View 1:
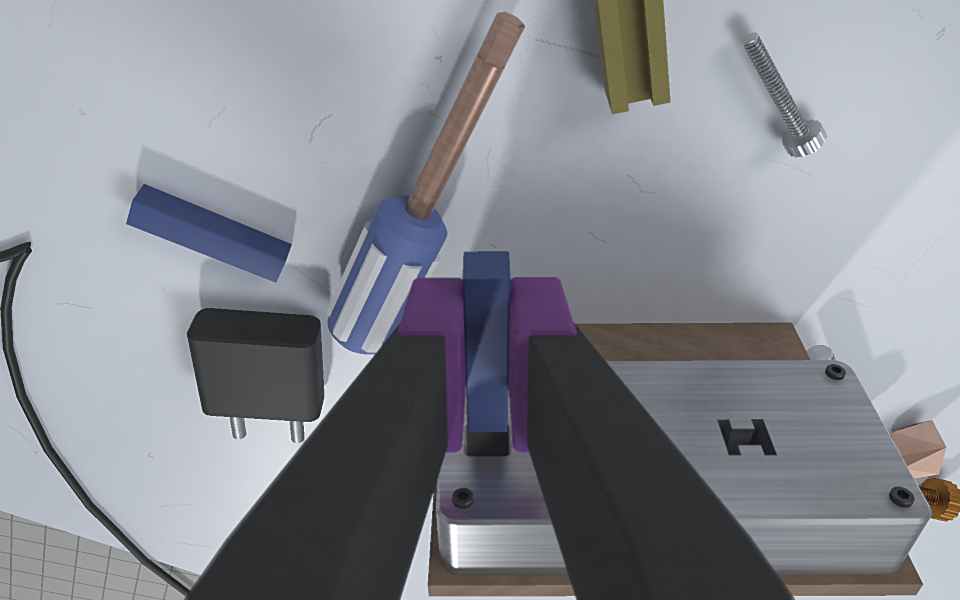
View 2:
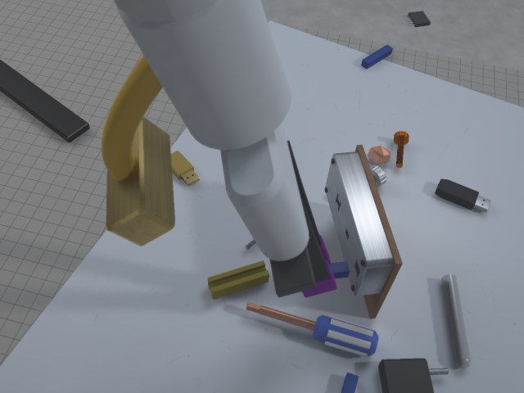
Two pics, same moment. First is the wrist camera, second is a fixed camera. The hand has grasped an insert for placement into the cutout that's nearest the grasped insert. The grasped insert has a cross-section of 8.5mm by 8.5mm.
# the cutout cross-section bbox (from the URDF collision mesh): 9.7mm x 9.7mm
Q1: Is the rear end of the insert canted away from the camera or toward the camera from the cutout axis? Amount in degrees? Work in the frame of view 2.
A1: 0 degrees
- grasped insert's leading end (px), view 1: (487,417)
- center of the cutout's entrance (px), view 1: (487,437)
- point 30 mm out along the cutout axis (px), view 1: (486,335)
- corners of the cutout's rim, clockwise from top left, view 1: (465,421), (508,421), (509,455), (464,455)
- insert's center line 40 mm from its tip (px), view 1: (486,265)
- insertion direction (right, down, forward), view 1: [0.01, 0.78, 0.62]
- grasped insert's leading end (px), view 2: (347,269)
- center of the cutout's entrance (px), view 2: (356,268)
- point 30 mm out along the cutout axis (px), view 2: (314,273)
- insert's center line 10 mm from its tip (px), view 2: (333,270)
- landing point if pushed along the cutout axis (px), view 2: (356,268)
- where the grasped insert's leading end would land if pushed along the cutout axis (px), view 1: (487,438)
